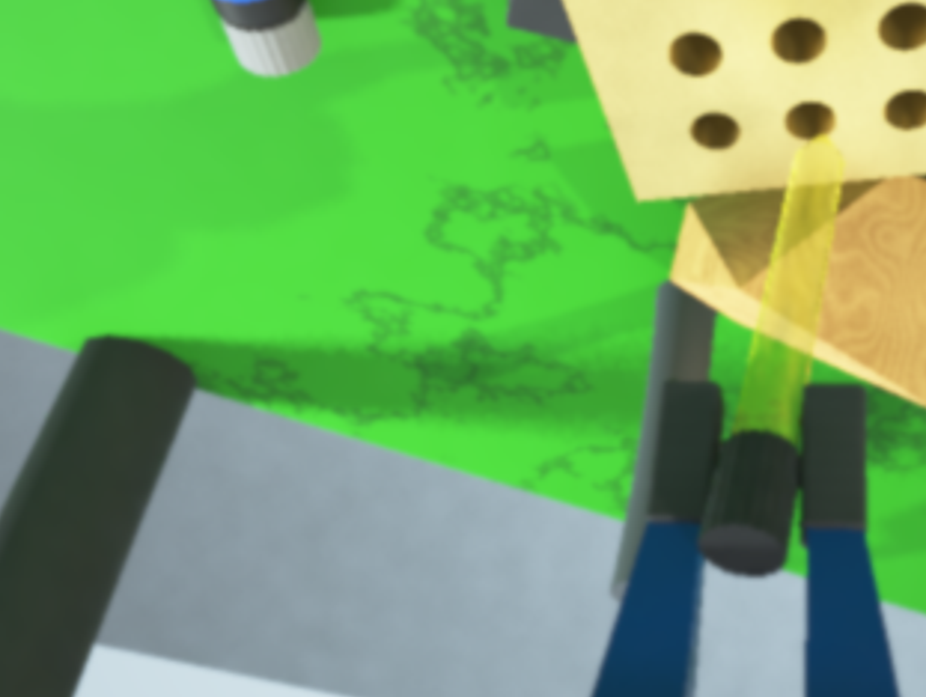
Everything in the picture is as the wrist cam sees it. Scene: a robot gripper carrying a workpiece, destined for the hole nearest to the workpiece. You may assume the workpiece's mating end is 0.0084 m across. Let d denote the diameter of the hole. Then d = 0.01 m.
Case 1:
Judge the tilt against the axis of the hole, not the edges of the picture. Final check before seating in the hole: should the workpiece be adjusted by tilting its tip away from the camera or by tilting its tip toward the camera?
It should be adjusted by tilting its tip 13° toward the camera.
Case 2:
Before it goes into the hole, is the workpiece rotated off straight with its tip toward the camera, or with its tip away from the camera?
It's rotated with its tip away from the camera.
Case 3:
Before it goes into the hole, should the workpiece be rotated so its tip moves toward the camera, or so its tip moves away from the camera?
It should be rotated so its tip moves toward the camera.
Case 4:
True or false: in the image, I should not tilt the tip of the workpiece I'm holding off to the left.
False
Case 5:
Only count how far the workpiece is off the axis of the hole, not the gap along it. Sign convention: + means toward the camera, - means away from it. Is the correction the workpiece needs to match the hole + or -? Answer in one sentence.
The correction is -.
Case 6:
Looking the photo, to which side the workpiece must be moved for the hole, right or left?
Left
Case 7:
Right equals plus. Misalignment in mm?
2.5 mm
